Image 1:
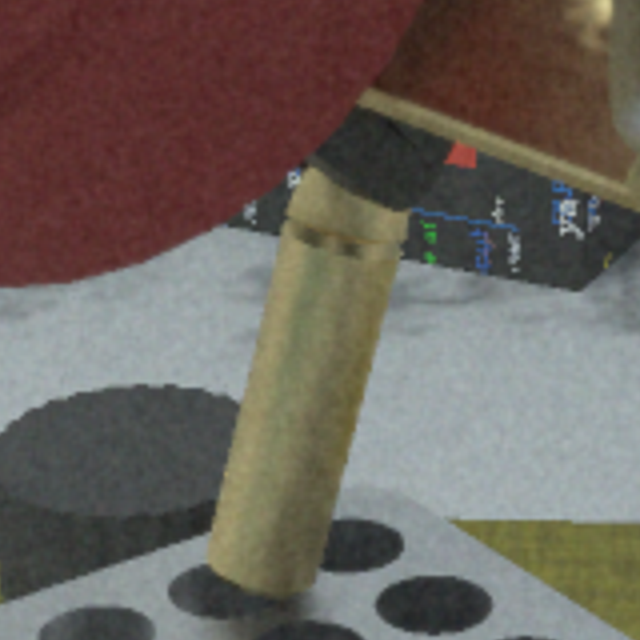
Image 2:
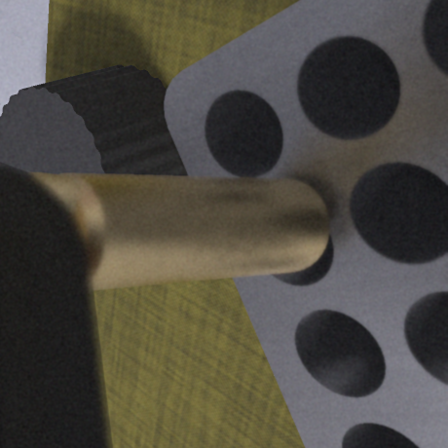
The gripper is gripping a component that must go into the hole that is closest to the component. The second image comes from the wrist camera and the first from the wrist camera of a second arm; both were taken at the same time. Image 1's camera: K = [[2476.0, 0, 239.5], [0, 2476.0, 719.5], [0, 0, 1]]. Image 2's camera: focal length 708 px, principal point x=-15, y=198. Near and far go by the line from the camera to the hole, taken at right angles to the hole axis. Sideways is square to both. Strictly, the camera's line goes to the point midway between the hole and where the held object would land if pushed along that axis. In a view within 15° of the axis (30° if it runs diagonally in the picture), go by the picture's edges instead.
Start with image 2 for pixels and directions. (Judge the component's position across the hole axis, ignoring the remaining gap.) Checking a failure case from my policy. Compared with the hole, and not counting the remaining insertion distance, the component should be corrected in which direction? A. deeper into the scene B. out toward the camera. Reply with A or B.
A
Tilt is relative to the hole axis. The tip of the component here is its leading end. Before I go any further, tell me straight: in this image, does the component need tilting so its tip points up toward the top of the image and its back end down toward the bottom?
Yes
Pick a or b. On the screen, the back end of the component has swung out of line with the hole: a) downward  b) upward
b
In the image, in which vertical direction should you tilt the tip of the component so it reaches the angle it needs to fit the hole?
Up
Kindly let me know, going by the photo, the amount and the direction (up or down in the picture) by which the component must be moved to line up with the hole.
Down, 2 mm
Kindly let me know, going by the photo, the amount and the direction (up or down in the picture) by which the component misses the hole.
Up, 2 mm
